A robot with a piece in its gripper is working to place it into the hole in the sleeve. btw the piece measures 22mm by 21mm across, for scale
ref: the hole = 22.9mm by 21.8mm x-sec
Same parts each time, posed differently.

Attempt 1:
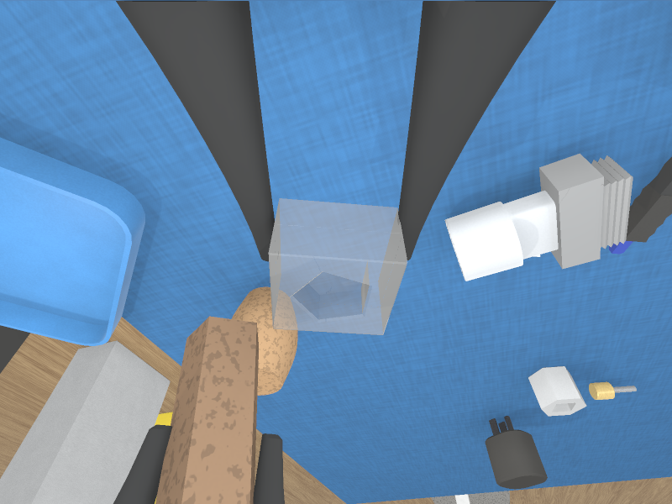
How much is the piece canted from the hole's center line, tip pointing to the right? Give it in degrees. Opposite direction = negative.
-7
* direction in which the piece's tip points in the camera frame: [-0.12, -0.71, 0.69]

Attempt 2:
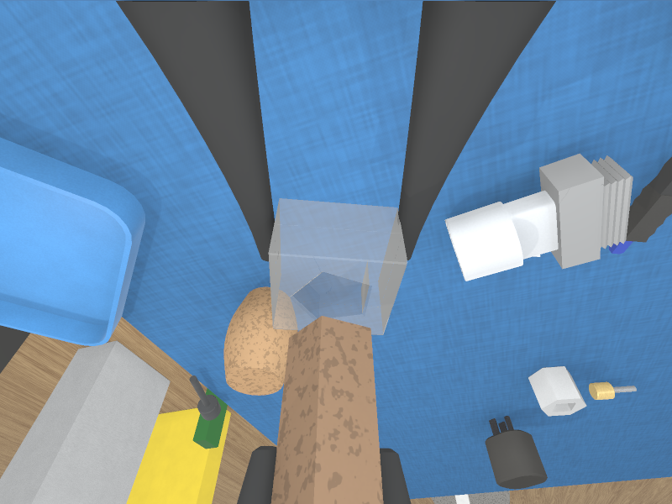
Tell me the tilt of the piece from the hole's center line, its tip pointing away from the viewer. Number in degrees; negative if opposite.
0
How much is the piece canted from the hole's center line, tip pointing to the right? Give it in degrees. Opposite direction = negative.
0
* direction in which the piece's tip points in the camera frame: [0.01, -0.71, 0.71]

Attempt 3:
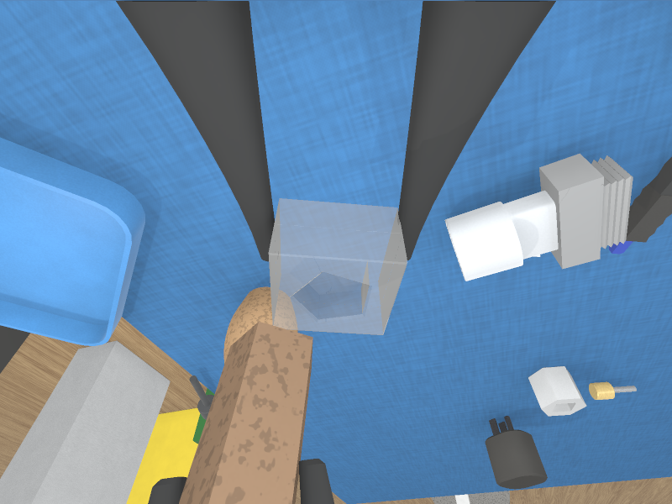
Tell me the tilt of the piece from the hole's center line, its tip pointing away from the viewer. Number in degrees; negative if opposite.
+4
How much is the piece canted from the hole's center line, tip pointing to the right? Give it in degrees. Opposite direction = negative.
+3
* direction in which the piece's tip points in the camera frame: [0.06, -0.65, 0.76]

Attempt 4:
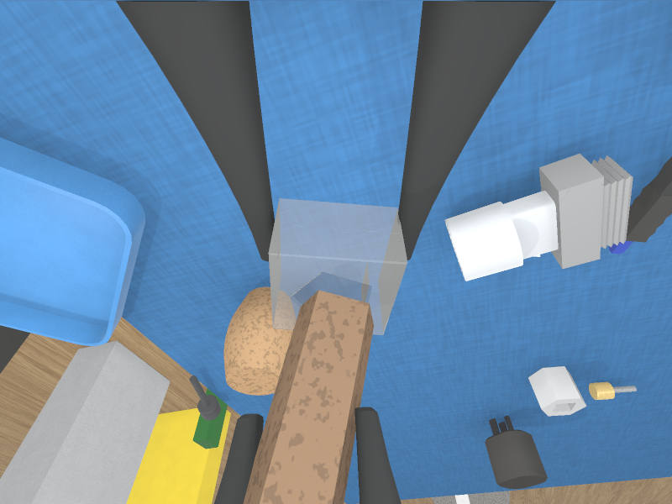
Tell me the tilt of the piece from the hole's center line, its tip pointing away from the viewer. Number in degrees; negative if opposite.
-11
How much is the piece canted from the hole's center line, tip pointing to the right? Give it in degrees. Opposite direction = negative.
+12
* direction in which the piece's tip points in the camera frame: [0.21, -0.81, 0.55]

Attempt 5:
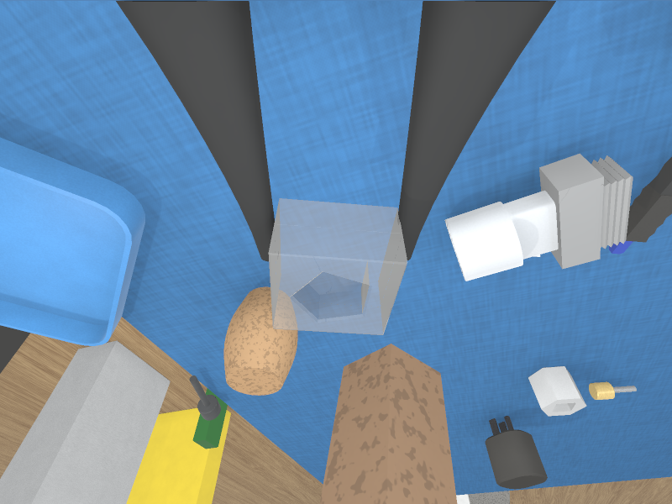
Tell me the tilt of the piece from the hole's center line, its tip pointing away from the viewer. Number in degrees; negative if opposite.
+16
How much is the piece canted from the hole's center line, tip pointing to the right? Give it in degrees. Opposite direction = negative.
+7
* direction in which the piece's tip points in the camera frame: [0.15, -0.48, 0.86]

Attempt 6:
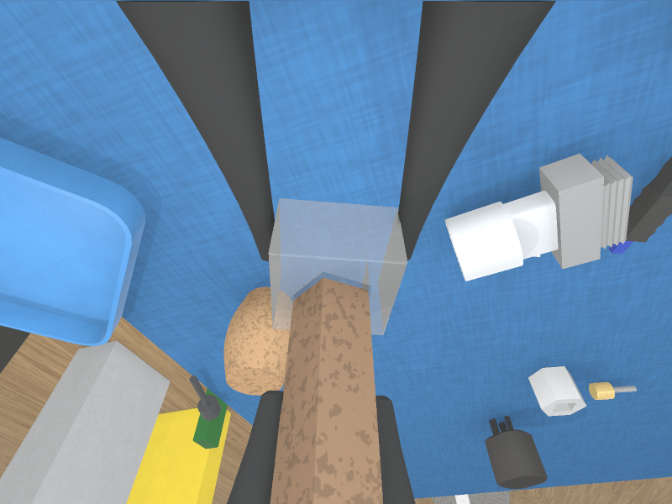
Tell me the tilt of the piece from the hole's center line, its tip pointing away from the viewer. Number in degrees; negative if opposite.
0
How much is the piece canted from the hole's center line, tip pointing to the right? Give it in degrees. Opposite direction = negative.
0
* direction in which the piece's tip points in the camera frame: [0.01, -0.71, 0.71]

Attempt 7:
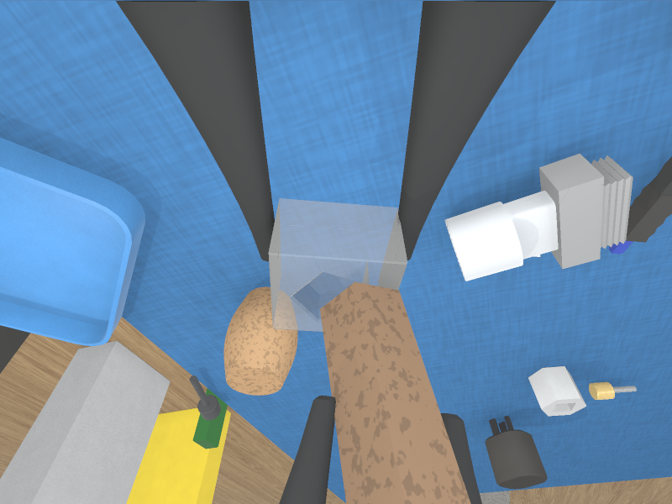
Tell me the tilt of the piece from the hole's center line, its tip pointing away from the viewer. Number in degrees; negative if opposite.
-1
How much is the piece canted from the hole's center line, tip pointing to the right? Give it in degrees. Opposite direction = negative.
-9
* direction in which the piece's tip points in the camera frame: [-0.14, -0.71, 0.69]
